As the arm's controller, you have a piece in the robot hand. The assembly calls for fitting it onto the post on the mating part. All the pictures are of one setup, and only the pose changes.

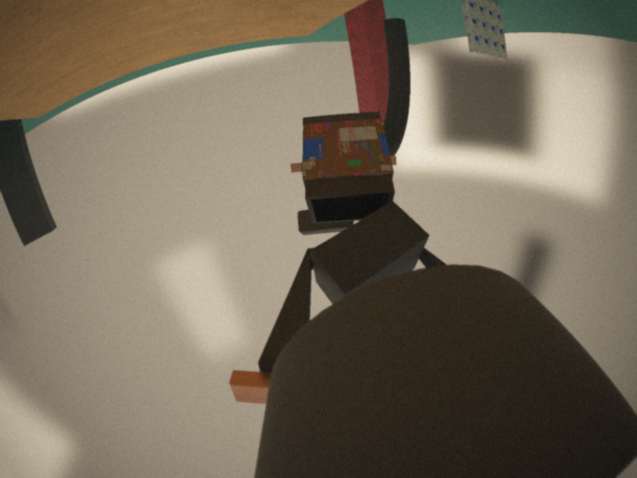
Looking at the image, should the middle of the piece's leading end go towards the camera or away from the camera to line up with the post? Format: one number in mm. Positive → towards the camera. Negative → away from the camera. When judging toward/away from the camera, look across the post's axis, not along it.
+5.8
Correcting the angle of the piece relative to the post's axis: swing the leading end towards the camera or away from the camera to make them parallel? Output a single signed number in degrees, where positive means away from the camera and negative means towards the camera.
-7
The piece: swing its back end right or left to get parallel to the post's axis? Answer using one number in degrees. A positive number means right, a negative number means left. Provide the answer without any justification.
-34
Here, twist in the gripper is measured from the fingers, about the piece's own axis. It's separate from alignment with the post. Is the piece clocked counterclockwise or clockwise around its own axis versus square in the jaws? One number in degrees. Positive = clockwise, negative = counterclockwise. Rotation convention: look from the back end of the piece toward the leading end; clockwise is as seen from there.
-3

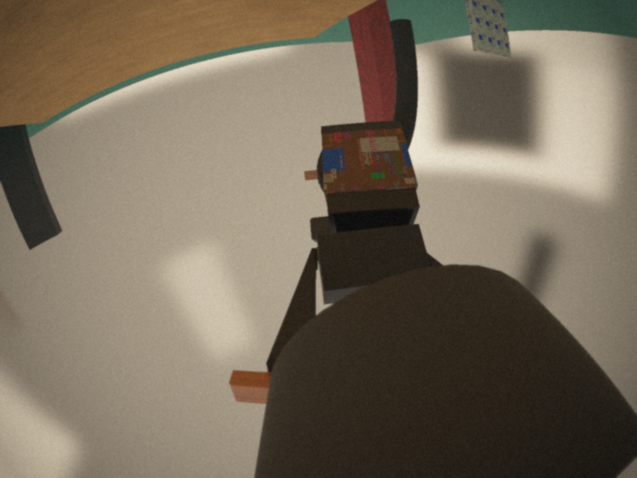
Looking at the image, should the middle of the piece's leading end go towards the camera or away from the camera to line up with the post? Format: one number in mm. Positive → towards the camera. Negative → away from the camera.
+5.2
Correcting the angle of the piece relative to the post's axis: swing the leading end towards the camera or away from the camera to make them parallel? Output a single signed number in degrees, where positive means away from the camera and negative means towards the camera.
+2
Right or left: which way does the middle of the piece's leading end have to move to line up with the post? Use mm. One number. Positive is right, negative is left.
+5.9
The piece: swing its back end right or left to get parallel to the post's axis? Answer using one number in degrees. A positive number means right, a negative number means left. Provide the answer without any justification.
-6
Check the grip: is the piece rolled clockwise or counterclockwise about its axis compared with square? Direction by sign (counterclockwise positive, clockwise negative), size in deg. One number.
0

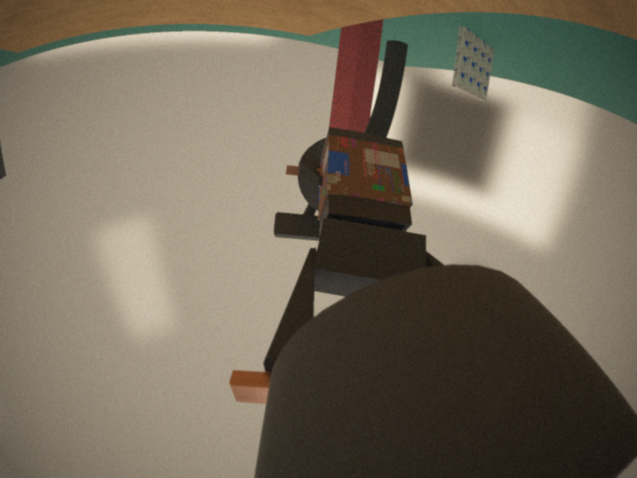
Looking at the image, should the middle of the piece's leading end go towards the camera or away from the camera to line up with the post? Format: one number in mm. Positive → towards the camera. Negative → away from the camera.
-1.8
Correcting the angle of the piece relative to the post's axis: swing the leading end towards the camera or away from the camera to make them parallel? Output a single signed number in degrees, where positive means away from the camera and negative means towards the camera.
-5
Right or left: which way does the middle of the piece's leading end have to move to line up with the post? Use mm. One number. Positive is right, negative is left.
-3.6
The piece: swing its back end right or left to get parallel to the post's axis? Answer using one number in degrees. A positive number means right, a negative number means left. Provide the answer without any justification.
+7
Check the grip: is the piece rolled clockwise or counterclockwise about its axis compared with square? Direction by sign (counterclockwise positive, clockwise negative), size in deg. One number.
0

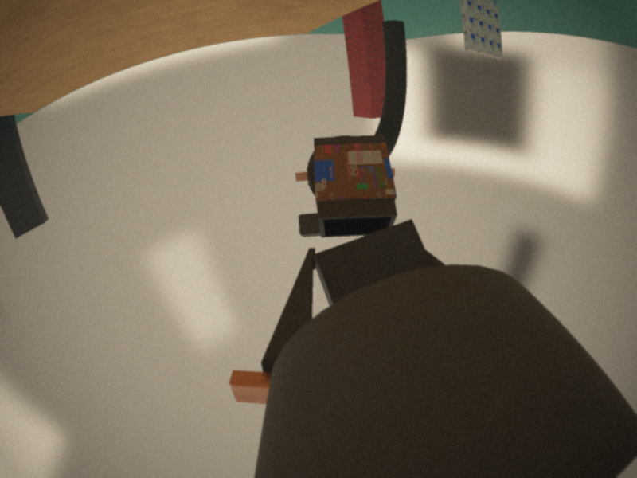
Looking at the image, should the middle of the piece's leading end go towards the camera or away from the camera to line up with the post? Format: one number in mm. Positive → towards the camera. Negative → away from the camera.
-19.1
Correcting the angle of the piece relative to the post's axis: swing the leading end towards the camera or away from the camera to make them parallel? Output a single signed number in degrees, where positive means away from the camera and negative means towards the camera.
+11
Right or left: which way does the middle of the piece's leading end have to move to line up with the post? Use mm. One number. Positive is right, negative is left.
-1.0
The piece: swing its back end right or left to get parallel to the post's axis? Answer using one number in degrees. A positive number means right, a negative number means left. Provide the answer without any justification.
-17
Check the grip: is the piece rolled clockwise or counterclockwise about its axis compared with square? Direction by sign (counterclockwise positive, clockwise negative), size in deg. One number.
-1

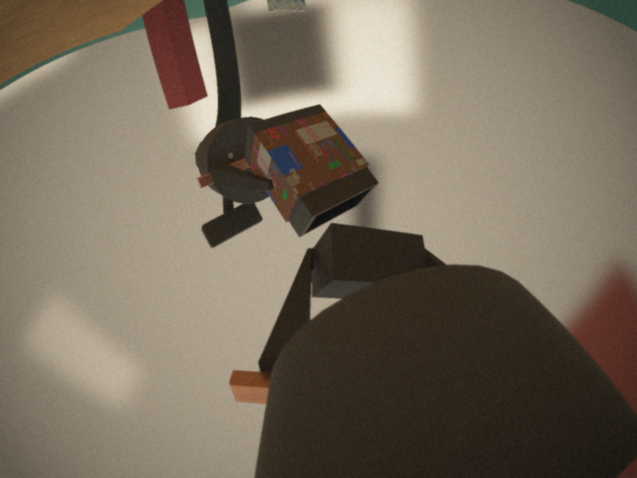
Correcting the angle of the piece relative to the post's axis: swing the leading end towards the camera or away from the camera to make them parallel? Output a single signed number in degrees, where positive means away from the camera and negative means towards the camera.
-24
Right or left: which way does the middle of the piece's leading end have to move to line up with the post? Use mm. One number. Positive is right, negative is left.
-2.3
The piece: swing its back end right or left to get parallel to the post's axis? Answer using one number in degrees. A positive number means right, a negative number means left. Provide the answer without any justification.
+26
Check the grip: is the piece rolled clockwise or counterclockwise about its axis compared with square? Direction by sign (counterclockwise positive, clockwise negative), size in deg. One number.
-17
